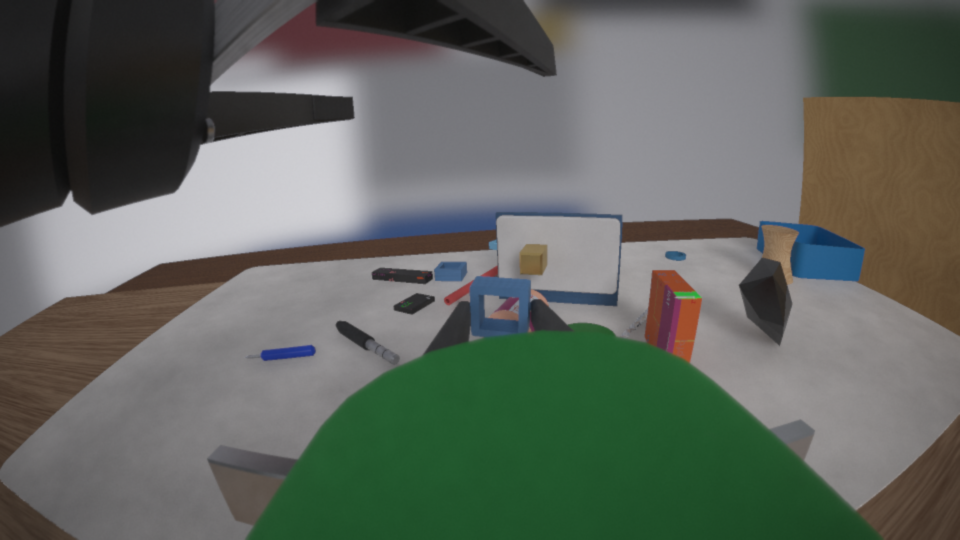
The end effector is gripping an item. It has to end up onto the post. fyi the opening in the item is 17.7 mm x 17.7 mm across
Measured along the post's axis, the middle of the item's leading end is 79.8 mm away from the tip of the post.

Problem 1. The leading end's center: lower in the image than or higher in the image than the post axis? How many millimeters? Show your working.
Leading end at (503, 302), post at (530, 264)
Gap along the axis ≈ 79.8 mm
Pushed straight on, it lands at (533, 256)
Its miss has a component of 8.7 px up in the image
Scale that way ≈ 1.44 px/mm
Offset = 8.7 / 1.44 = 6.0 mm
=> 6.0 mm higher

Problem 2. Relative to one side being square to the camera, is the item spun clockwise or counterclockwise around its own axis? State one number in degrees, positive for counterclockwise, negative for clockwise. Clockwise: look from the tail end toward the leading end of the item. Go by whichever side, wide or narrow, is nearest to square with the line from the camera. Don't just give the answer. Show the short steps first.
Across its leading end, its midline runs from (476, 300) to (530, 304)
Square to the camera, that would run from (477, 292) to (528, 312)
So it's rolled about 18° counterclockwise
=> 18

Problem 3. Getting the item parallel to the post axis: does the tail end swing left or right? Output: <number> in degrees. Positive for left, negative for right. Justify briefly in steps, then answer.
Leading end at (503, 302)
10 mm back along its center line: (499, 312)
If it were straight, that would be at (497, 311)
The difference has a component of 1.9 px right
At about 2.18 px/mm, that's 1.9 / 2.18 = 0.9 mm
Its tail end leans asin(0.9 / 10) = 5° that way, so its leading end points left
=> 5

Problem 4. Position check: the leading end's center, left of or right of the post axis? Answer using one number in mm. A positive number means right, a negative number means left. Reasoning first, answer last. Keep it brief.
Leading end at (503, 302), post at (530, 264)
Gap along the axis ≈ 79.8 mm
Pushed straight on, it lands at (533, 256)
Its miss has a component of 3.0 px right
Scale that way ≈ 1.49 px/mm
Offset = 3.0 / 1.49 = 2.0 mm
=> 2.0
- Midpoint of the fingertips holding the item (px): (500, 311)
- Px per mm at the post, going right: 1.5
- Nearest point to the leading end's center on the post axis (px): (498, 313)
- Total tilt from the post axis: 6°
